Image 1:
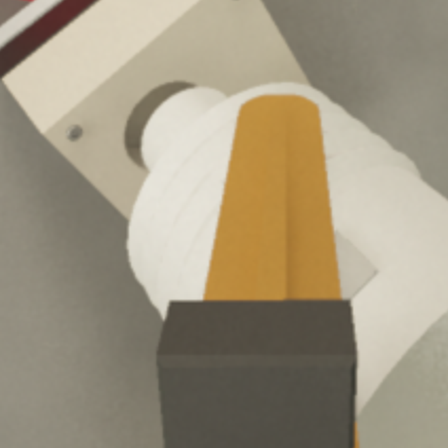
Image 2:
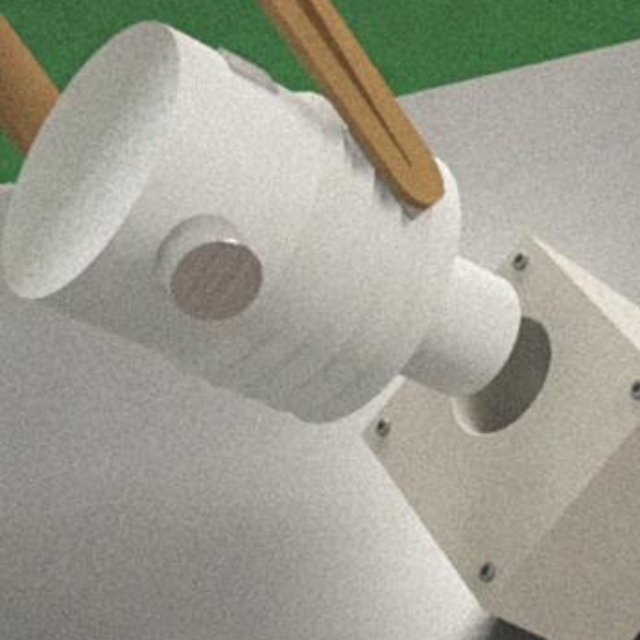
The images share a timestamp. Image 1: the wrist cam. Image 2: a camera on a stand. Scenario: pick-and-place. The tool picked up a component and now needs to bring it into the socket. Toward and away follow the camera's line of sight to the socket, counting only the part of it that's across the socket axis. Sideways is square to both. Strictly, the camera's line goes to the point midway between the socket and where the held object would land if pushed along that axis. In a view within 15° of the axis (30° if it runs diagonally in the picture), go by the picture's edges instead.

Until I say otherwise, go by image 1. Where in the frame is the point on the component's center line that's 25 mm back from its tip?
(238, 185)
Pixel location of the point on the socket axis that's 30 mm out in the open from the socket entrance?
(226, 176)
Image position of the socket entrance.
(171, 127)
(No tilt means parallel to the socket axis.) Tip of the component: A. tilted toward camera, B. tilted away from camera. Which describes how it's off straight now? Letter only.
A
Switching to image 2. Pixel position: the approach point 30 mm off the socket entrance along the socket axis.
(400, 315)
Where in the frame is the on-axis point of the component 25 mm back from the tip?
(381, 293)
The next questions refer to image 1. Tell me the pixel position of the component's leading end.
(187, 131)
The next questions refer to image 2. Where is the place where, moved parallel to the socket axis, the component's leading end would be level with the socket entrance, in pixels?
(517, 362)
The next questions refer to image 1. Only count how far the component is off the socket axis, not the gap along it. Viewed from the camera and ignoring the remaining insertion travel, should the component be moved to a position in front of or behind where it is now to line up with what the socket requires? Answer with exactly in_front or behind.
behind
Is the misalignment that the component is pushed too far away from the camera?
No
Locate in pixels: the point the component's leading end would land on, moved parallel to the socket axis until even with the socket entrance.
(167, 113)
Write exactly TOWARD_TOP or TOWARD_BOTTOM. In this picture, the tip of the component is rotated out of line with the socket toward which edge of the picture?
TOWARD_TOP
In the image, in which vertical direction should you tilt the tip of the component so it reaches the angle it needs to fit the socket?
Down
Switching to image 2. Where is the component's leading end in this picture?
(478, 338)
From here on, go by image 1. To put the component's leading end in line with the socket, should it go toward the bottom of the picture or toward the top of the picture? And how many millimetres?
2 mm down
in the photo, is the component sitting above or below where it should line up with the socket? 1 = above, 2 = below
1
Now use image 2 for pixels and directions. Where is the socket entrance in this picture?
(501, 374)
